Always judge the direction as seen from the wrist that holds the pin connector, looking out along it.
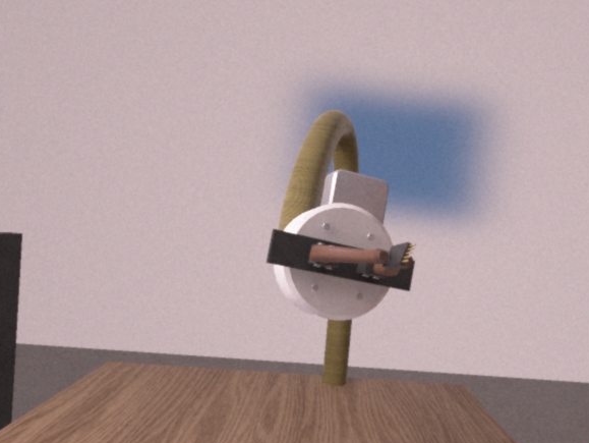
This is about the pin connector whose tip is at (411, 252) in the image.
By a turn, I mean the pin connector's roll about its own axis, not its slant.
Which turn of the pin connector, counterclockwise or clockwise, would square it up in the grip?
clockwise

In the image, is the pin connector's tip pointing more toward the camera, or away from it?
toward
